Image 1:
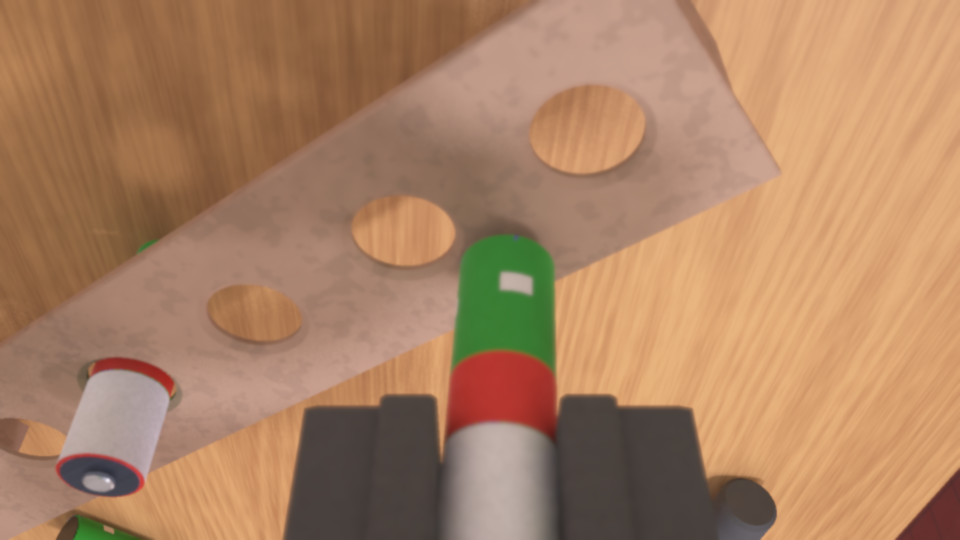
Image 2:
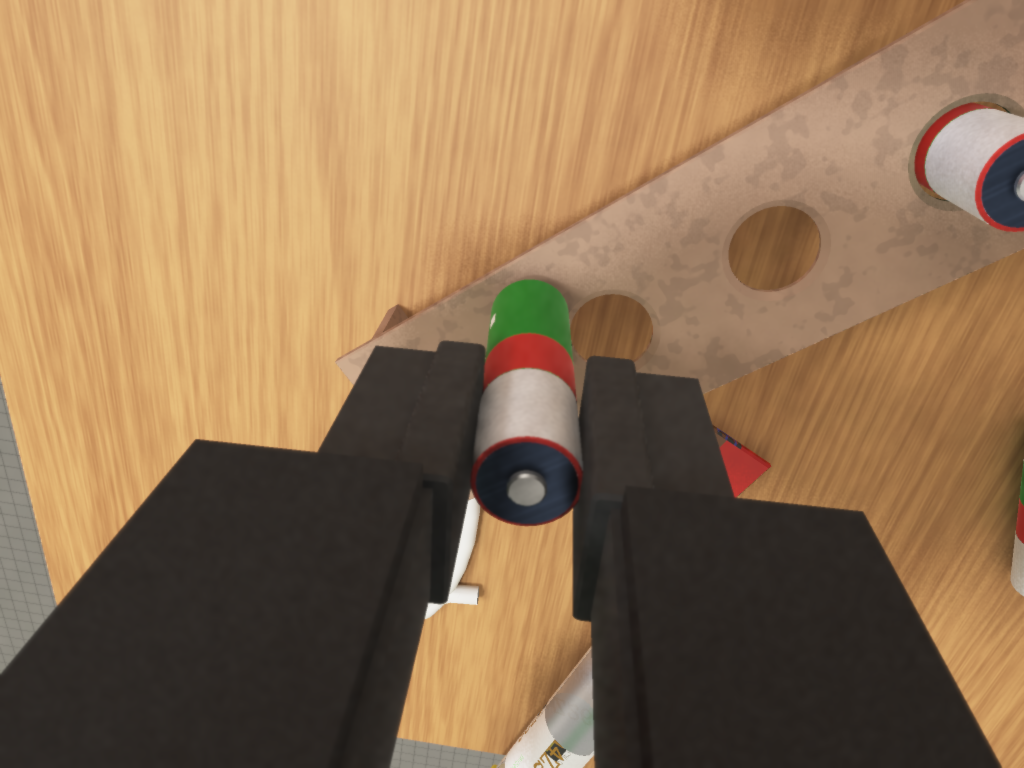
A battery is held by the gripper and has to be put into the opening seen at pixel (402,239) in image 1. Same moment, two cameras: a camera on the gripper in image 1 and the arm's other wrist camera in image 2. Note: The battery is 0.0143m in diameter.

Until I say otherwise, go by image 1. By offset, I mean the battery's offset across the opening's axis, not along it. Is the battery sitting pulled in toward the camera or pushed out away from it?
Pushed out away from the camera, 2.9 mm.

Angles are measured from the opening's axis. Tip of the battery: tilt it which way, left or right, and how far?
3° to the left

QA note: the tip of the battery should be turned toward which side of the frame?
Left

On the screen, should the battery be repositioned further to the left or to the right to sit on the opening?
It should be repositioned further to the left.

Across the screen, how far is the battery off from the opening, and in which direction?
15.8 mm to the right

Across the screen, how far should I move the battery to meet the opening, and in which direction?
15.8 mm to the left
